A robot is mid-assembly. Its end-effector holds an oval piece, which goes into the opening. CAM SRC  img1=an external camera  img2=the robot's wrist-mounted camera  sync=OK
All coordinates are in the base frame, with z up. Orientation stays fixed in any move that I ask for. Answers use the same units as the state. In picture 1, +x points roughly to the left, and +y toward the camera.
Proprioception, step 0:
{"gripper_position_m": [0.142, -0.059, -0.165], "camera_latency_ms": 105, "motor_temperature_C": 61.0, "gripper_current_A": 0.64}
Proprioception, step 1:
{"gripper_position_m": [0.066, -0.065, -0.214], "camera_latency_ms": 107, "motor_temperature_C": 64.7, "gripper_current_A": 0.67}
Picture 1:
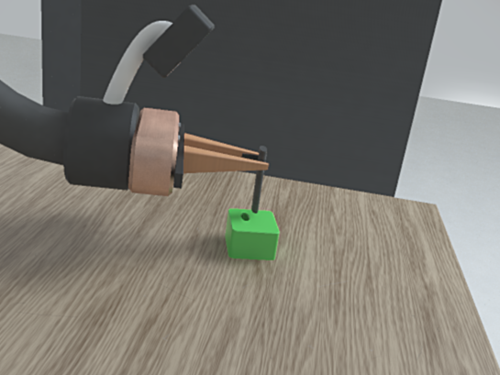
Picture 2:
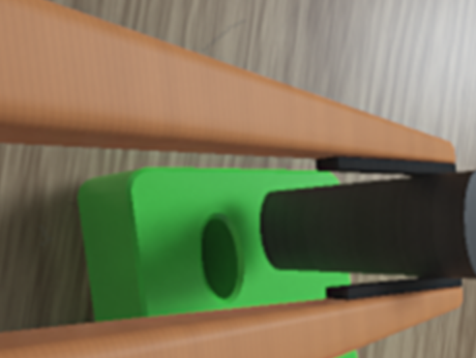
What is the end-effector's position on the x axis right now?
0.066
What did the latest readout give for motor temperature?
64.7 C
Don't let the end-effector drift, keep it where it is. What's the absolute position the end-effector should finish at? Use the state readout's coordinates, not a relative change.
[0.066, -0.065, -0.214]
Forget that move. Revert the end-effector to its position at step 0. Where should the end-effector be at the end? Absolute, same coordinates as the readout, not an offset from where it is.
[0.142, -0.059, -0.165]
